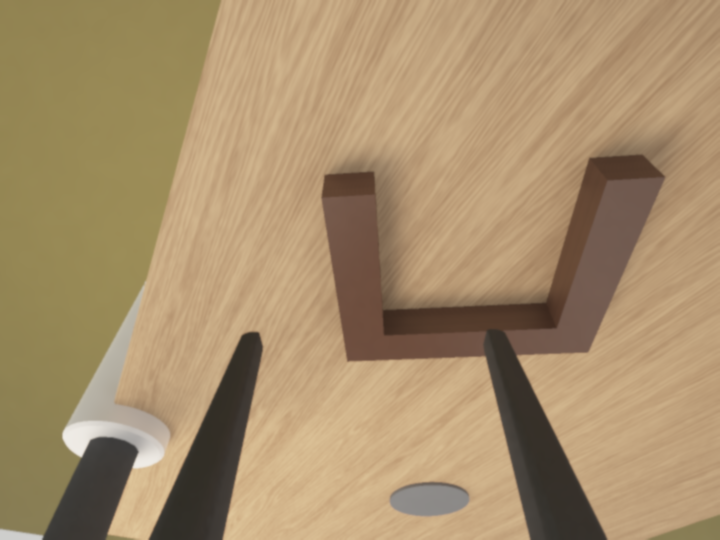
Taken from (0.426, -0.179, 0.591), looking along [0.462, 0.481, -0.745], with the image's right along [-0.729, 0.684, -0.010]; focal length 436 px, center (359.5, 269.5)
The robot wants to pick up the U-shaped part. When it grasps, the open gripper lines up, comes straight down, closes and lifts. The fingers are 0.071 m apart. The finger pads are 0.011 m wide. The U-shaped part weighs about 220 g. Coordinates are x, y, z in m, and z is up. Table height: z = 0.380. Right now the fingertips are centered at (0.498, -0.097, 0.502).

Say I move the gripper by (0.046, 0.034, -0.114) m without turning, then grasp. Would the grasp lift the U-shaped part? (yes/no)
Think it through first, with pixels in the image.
Open fingertips: (292, 250) and (410, 248)
Their height above the table: 0.008 m
Way in: clear.
The fingers overlap it by 0.015 m from their tips.
Width at the pads: 0.027 m
Once gripped, the pads press on it head-on.
Weight: about 220 g
Center of mass: (469, 292), 0.080 m horizontally from the middle of where it's gripped
The pads can hold that.
Answer: yes

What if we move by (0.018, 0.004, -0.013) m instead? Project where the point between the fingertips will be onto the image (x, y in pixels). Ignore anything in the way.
(341, 337)

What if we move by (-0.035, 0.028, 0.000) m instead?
(515, 332)
